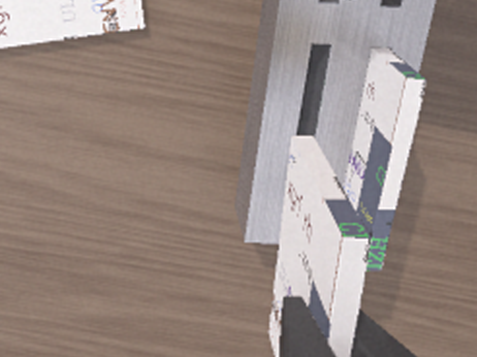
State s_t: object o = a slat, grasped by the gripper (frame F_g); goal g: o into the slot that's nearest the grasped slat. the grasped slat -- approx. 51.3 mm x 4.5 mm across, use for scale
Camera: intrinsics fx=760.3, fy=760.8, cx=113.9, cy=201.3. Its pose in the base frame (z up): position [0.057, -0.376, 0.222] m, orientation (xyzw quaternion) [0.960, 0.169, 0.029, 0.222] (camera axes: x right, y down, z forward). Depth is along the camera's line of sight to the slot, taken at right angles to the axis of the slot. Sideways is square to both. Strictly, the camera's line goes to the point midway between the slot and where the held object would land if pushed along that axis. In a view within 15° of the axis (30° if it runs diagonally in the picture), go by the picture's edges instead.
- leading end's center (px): x=289, y=240
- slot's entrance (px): x=305, y=137
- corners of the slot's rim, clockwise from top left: x=311, y=43, x=331, y=45, x=300, y=221, x=282, y=220
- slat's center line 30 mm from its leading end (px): x=317, y=316
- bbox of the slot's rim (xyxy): [282, 43, 331, 221]
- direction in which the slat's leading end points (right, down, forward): [0.02, -0.44, 0.90]
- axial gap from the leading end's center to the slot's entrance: 44.7 mm
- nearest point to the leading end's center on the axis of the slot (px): x=347, y=209
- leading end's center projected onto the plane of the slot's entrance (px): x=259, y=163
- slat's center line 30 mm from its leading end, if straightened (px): x=318, y=314
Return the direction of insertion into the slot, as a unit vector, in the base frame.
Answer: [0.00, 0.00, -1.00]
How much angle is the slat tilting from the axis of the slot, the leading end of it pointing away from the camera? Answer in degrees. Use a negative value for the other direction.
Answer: 0
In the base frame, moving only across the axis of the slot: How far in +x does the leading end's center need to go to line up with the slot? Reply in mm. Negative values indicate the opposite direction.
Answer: 8.7
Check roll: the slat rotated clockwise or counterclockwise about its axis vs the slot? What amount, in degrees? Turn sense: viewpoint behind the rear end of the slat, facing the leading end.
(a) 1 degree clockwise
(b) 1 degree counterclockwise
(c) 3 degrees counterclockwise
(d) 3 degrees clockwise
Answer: c
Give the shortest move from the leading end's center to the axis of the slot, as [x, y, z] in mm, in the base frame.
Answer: [8.7, 11.6, 0.0]
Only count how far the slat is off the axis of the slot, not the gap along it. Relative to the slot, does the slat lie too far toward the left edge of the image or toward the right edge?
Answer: It lies too far toward the left edge.
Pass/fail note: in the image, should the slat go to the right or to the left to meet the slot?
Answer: To the right
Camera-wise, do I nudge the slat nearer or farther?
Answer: nearer
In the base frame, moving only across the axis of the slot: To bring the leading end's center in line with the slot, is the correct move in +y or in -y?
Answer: +y
